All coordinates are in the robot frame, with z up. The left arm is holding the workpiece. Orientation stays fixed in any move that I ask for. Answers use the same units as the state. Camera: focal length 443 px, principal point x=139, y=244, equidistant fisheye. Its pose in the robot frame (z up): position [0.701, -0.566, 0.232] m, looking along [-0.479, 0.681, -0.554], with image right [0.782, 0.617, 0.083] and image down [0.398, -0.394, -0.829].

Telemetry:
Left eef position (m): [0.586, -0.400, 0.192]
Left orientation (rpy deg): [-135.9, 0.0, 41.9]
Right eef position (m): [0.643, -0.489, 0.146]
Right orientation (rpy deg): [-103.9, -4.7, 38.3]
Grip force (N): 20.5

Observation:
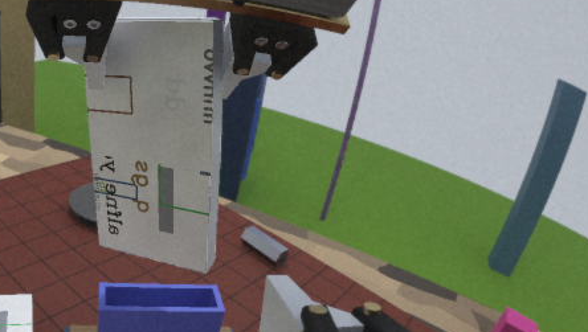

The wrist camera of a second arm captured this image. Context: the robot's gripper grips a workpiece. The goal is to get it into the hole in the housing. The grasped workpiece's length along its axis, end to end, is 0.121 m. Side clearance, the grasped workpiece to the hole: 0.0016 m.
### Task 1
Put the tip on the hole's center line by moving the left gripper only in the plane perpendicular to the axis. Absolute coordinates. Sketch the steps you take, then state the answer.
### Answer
Now at [0.586, -0.400, 0.192]
Move by [0.003, 0.007, 0.000]
x: 0.586 + 0.003 = 0.589
y: -0.400 + 0.007 = -0.393
z: 0.192 + 0.000 = 0.192
Answer: [0.589, -0.393, 0.192]
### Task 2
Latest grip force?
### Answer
20.5 N
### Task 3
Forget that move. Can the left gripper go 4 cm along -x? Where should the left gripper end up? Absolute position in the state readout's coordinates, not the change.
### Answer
[0.546, -0.400, 0.192]
